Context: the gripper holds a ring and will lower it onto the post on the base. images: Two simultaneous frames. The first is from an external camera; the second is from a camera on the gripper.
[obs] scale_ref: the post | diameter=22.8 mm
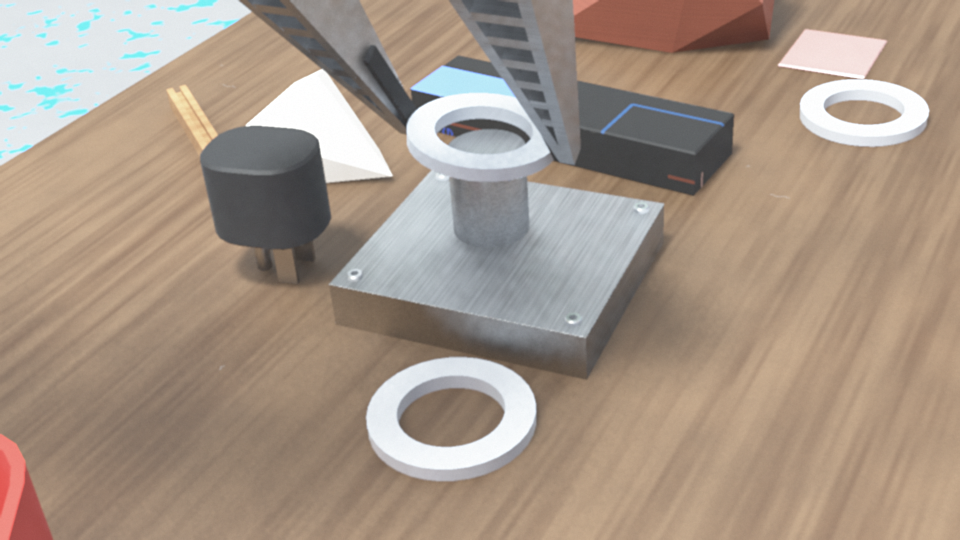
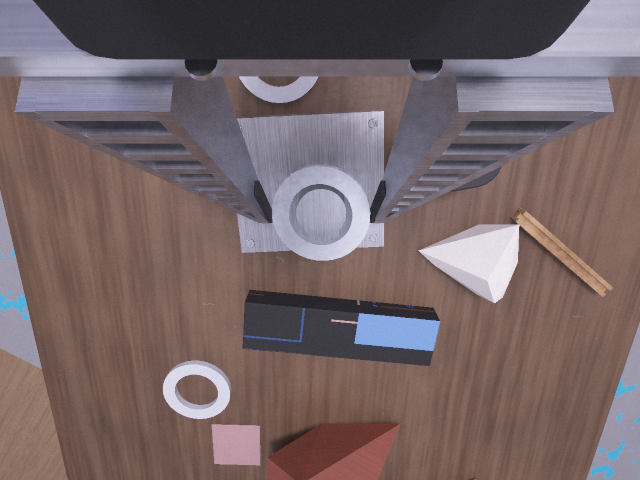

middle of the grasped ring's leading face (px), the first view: (483, 142)
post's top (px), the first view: (485, 148)
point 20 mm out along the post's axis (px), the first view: (481, 84)
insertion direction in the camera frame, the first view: [0.07, 0.82, 0.56]
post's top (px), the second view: (321, 213)
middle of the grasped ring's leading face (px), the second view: (321, 212)
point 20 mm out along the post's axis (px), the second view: (320, 227)
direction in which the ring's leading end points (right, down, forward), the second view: [0.10, -0.35, 0.93]
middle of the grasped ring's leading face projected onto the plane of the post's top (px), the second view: (321, 210)
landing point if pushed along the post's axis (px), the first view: (483, 149)

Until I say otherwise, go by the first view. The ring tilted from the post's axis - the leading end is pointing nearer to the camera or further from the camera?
further

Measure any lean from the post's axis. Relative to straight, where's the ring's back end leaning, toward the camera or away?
It's leaning toward the camera.

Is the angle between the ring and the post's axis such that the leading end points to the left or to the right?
left

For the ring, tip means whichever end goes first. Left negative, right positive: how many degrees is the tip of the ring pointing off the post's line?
-5.8°

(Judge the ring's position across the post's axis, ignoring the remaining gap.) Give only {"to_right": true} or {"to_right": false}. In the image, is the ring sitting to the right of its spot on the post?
{"to_right": false}

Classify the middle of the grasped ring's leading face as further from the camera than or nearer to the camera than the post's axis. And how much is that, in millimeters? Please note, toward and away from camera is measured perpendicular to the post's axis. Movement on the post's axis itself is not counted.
nearer, 1.0 mm

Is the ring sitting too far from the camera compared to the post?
No
